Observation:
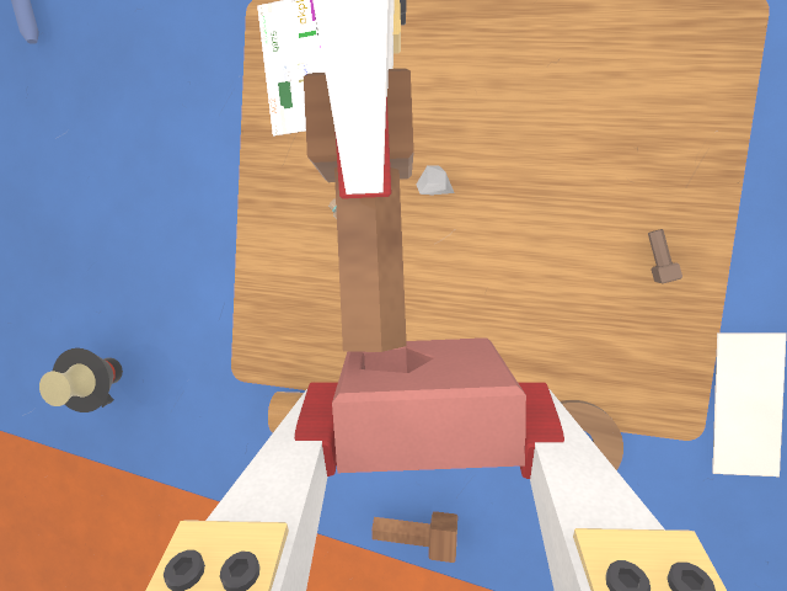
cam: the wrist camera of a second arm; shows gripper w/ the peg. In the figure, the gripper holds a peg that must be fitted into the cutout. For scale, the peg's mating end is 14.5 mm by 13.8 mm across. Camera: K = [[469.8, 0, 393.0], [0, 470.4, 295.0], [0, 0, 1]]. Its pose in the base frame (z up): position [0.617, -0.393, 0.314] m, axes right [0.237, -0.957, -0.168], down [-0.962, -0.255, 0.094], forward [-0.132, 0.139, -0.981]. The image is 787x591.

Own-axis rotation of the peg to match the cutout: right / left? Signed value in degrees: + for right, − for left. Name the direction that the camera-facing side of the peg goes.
0.6
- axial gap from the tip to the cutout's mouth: 2.9 mm
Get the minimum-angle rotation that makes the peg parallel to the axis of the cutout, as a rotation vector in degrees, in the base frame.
[3, -10, -2]
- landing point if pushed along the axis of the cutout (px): [373, 359]
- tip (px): [372, 347]
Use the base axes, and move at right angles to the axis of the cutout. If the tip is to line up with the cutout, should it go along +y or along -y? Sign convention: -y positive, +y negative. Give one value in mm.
4.6
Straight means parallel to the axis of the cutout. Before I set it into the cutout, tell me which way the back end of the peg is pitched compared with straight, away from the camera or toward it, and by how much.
Away from the camera by 10.6°
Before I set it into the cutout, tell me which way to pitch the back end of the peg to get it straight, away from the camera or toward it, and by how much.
Toward the camera by 10.6°
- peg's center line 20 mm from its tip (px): [368, 258]
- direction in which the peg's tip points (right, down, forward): [0.04, 1.00, 0.03]
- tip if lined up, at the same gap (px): [394, 346]
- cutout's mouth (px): [394, 358]
